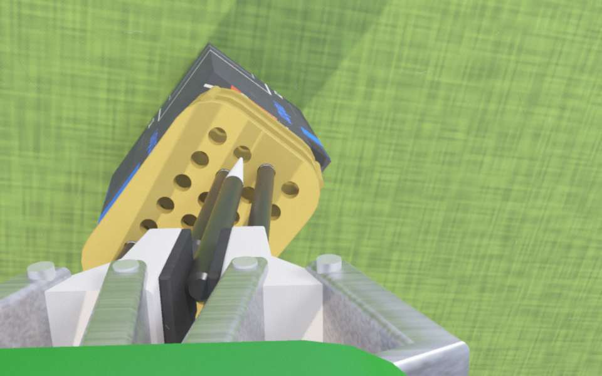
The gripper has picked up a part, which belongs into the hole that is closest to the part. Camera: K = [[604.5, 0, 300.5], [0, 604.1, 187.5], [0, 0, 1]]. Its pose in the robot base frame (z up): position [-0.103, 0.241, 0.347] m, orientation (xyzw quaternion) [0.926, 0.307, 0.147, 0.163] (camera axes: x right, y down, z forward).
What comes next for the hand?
It's lined up and straight, so push it straight in.
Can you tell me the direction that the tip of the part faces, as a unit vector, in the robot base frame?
[0.19, 0.00, -0.98]
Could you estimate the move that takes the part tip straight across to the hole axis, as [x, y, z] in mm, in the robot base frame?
[-0.1, -0.1, 0.0]
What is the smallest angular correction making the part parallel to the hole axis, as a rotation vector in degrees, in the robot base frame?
[0, 0, 0]
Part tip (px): (241, 159)
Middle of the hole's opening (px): (242, 154)
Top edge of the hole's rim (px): (241, 145)
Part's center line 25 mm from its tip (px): (235, 176)
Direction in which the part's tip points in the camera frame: [-0.02, -0.28, 0.96]
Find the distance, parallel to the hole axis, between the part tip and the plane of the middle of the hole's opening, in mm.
Unclear from nearly end-on: about 2 to 27 mm. A look from the side would settle it.
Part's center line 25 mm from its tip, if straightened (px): (235, 176)
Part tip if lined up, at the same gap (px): (240, 159)
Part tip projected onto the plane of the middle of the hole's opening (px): (242, 154)
